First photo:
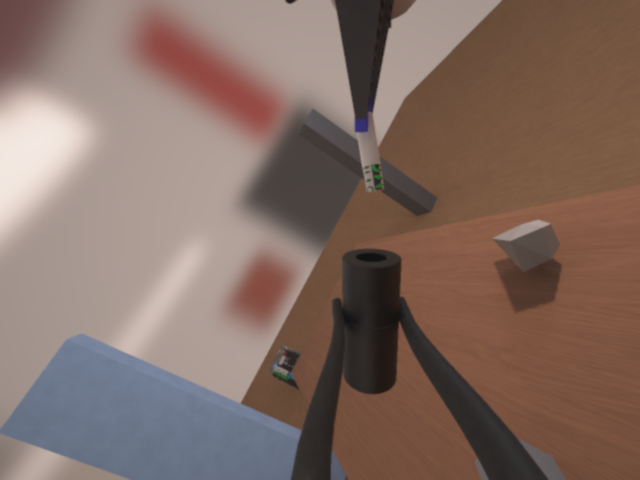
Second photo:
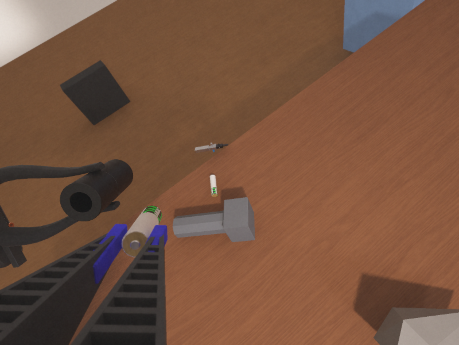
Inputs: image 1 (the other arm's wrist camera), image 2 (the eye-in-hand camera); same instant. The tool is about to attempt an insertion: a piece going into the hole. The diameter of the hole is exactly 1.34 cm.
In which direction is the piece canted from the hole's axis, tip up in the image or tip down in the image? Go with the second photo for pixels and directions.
down

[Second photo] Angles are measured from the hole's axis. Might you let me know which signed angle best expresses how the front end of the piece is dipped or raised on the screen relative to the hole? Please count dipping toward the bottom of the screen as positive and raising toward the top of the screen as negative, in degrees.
+10°

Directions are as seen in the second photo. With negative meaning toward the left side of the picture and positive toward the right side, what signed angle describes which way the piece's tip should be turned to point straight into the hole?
+7°

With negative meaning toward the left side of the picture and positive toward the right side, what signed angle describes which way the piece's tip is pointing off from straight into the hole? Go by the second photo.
-7°

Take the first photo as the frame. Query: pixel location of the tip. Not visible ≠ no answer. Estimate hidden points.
[375, 191]

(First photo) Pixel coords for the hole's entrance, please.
[371, 256]

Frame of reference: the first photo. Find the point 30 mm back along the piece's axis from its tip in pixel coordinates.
[367, 139]

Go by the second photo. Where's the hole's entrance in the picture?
[80, 202]

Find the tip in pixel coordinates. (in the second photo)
[151, 215]

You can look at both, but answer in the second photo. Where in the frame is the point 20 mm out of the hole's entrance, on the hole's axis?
[62, 216]

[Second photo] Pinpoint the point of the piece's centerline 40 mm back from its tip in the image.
[137, 240]

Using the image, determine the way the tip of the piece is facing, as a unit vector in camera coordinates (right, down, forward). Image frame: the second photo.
[-0.13, -0.10, 0.99]

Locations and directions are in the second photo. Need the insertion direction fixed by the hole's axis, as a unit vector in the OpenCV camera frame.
[0.00, -0.28, 0.96]

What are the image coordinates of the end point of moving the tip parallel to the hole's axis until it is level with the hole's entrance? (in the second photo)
[162, 198]

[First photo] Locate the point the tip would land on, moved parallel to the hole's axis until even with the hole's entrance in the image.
[374, 230]
